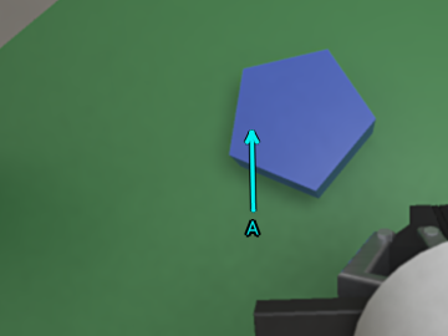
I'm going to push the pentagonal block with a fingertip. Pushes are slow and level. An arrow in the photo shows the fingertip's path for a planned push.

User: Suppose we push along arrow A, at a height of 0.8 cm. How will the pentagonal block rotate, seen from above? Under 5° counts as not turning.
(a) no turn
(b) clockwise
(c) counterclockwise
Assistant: b
